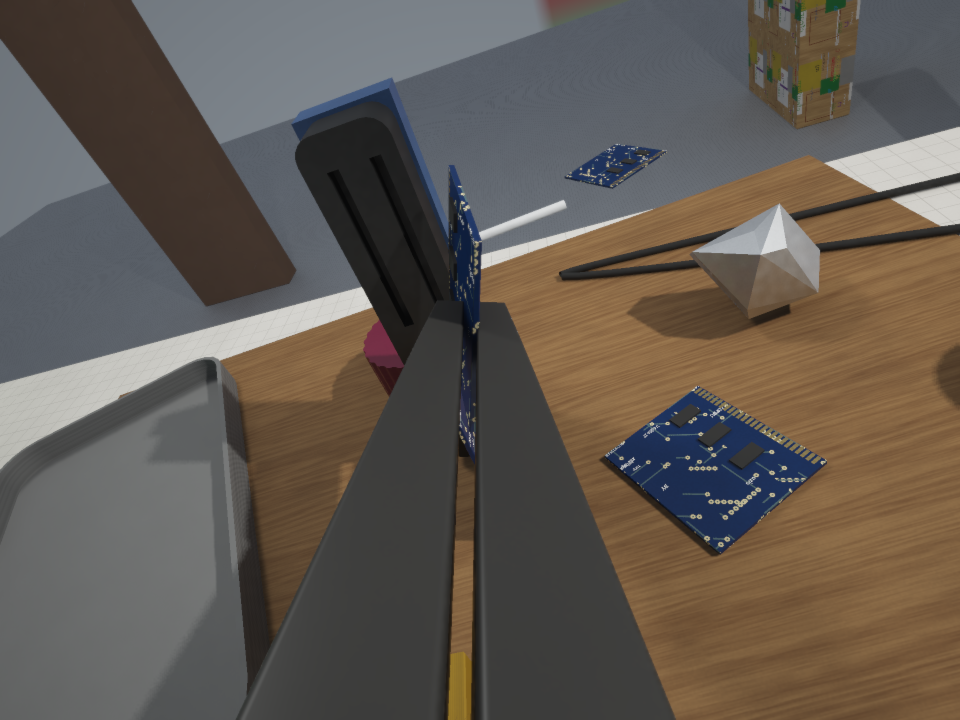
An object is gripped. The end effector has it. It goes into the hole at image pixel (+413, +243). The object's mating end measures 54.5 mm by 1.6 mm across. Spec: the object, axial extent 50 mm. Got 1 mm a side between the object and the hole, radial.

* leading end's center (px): [451, 254]
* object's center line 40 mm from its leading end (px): [469, 326]
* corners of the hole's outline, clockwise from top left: [368, 158], [380, 154], [449, 313], [439, 316]
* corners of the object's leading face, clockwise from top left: [448, 167], [454, 167], [453, 327], [448, 327]
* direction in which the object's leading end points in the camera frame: [-0.16, -0.60, 0.78]
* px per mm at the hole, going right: 3.2
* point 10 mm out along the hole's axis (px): [411, 259]
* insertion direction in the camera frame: [-0.06, -0.63, 0.77]
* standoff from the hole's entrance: 5 mm
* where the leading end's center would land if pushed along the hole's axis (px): [451, 246]
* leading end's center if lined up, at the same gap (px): [412, 251]
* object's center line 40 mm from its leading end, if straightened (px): [453, 330]
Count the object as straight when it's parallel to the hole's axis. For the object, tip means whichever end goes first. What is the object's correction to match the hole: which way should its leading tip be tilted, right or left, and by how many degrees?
Right, 6 degrees
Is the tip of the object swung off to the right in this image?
No.
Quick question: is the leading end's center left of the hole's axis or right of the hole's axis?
right
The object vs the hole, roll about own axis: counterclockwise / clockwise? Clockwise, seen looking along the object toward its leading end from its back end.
clockwise
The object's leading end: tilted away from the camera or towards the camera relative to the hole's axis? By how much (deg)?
away, 2°
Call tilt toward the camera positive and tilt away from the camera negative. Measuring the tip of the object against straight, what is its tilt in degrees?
-2°
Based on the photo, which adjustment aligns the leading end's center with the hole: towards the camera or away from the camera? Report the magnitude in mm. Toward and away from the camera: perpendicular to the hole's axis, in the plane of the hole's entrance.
0 mm
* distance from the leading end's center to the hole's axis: 12 mm
